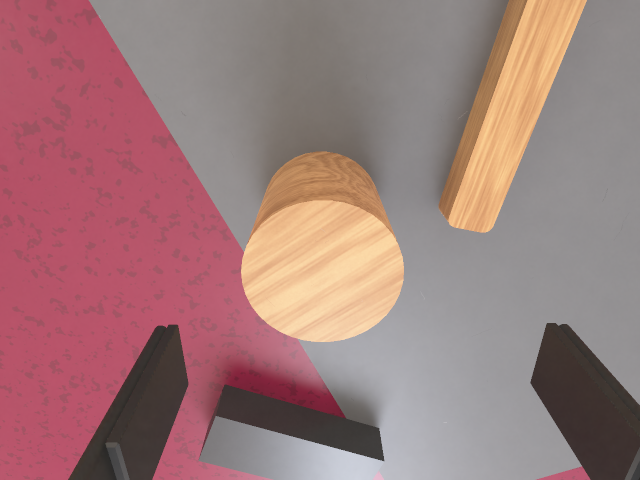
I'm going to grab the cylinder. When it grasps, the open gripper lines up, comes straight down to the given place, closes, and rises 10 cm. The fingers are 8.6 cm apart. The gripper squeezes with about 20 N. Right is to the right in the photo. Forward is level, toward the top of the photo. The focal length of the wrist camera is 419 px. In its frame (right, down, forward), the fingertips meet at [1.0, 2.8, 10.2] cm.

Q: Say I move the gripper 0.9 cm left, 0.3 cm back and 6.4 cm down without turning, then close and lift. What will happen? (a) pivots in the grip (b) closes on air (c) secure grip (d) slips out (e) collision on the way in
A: c
